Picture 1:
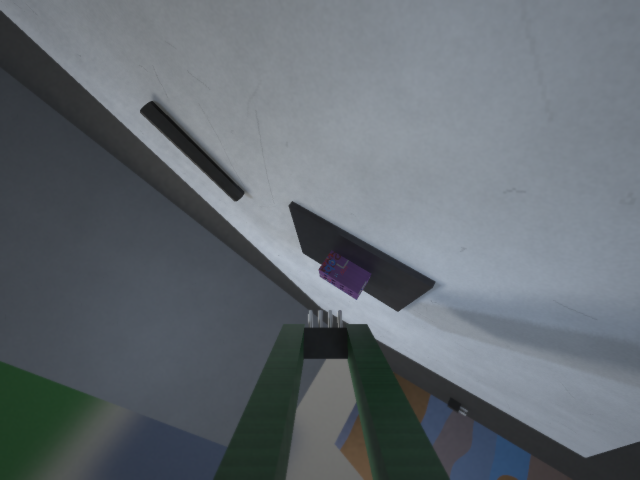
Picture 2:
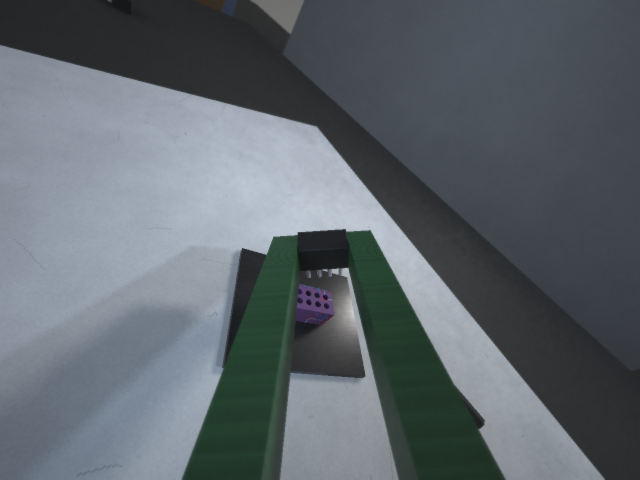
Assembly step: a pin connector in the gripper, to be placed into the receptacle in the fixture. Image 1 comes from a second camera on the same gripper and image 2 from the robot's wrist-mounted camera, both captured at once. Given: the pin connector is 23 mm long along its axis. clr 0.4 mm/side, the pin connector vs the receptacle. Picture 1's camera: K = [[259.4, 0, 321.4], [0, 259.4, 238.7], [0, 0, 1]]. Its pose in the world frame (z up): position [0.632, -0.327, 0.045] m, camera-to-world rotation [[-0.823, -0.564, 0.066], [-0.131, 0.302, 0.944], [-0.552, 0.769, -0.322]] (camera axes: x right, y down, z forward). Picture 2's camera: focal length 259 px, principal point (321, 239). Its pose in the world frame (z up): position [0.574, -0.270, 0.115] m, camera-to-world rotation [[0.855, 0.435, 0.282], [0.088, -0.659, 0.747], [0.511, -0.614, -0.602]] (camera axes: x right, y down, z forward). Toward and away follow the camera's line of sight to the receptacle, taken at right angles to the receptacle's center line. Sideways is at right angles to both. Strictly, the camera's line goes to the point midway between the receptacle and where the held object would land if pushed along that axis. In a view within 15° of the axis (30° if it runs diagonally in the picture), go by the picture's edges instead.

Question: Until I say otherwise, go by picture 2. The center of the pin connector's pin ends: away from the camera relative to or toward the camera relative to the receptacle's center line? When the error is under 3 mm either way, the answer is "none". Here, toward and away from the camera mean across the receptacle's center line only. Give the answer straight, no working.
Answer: away

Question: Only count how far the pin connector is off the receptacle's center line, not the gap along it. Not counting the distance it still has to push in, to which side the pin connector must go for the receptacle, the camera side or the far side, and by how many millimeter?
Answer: To the camera side, 5.1 mm.

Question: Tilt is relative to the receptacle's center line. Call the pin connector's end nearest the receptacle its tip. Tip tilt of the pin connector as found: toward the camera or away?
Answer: As found, the tip is tilted 23° away from the camera.

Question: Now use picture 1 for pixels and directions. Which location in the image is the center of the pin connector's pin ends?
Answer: (325, 311)

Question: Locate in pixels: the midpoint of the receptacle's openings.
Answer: (338, 285)

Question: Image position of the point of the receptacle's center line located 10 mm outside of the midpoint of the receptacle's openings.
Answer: (327, 301)

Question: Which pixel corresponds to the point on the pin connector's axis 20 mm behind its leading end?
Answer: (325, 352)

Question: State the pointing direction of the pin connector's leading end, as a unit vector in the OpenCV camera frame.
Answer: [0.00, -0.91, 0.41]

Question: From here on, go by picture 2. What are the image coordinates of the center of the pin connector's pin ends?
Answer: (324, 271)

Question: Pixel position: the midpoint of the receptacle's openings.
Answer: (313, 298)

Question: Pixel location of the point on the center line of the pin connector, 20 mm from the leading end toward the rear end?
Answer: (322, 244)

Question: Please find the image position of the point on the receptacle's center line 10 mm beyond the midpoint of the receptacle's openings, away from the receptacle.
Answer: (323, 288)

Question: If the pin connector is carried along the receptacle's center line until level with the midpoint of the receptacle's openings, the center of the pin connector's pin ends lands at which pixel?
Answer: (310, 285)

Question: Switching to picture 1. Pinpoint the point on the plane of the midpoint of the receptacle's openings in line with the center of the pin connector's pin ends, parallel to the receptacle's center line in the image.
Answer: (339, 289)

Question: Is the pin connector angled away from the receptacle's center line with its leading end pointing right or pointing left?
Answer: left

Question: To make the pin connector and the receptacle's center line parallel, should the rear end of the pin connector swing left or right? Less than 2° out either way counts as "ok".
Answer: left

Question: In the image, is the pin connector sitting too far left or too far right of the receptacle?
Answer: Right

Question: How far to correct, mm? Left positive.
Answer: 1.8 mm
